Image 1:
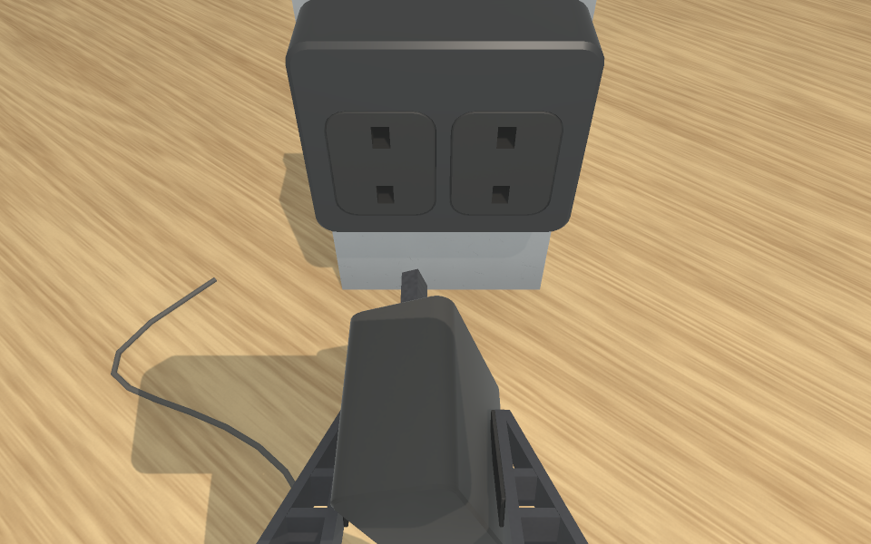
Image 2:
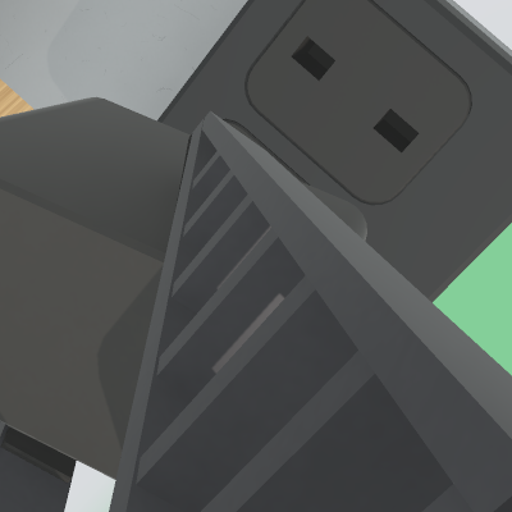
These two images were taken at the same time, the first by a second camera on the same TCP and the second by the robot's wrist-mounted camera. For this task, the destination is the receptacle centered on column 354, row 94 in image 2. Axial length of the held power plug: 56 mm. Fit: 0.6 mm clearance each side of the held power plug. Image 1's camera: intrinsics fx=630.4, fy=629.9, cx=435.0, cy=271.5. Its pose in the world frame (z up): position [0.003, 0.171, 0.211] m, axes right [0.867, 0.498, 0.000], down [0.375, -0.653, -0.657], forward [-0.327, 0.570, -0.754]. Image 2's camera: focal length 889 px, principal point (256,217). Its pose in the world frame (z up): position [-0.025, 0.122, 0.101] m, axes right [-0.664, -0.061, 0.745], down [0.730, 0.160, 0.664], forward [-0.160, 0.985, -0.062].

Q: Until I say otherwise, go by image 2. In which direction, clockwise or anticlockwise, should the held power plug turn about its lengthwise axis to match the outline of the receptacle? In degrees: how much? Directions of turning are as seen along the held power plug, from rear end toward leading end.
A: clockwise, 19 degrees

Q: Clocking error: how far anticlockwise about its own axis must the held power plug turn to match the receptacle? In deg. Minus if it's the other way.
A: -19

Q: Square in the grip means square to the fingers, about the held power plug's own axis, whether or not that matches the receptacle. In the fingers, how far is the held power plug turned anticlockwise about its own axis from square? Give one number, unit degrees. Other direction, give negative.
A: 19

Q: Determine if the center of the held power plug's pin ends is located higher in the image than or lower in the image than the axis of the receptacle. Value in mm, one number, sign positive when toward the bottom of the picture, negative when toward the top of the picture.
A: 11.5

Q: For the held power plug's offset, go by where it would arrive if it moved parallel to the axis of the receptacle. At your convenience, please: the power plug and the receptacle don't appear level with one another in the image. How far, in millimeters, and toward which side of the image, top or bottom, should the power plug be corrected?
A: Toward the top, 11.5 mm

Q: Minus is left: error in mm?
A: -9.0 mm

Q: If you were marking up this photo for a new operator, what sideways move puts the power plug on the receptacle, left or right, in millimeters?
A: Right, 9.0 mm
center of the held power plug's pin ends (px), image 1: (430,304)
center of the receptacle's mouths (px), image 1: (383,167)
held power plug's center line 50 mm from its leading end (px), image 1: (429,506)
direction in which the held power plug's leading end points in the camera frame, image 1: [0.00, -0.75, 0.66]
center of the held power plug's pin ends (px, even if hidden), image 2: (231,203)
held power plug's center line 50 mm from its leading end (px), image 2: (75,311)
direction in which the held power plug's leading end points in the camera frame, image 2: [0.28, -0.23, 0.93]
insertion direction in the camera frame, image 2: [0.28, -0.23, 0.93]
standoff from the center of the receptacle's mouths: 53.0 mm
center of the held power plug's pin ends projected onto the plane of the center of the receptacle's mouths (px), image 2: (309,149)
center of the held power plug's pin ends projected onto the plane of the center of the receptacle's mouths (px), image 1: (431,166)

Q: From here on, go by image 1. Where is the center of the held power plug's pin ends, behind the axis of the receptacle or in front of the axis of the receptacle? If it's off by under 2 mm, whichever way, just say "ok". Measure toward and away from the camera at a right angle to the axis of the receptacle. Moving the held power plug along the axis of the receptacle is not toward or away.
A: ok

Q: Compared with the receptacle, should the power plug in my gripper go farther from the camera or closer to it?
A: It should go farther from the camera.
